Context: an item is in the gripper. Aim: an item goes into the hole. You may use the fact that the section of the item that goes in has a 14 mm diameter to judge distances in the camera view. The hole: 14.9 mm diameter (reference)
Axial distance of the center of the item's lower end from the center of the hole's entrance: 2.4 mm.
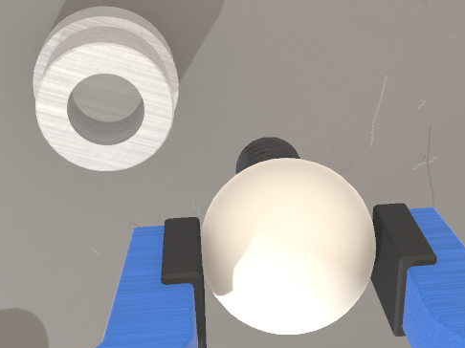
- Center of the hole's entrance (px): (106, 110)
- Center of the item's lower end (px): (268, 165)
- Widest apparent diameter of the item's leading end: 64 px
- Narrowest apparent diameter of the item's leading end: 57 px
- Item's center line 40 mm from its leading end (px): (294, 273)
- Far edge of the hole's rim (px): (116, 144)
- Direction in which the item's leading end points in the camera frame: [-0.10, -0.45, 0.89]
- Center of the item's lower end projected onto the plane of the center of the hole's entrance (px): (266, 161)
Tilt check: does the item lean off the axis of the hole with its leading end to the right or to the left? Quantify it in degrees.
Right, 5.5 degrees
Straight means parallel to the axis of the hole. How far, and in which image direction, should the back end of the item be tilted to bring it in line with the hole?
5.5° to the right
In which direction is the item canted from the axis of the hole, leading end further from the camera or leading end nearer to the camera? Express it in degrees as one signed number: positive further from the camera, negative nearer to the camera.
-0.8
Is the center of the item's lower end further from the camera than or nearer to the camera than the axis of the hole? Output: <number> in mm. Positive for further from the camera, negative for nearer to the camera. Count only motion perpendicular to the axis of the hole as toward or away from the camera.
+19.3
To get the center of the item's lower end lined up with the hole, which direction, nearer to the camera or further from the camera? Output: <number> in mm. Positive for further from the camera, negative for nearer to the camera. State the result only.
-19.3
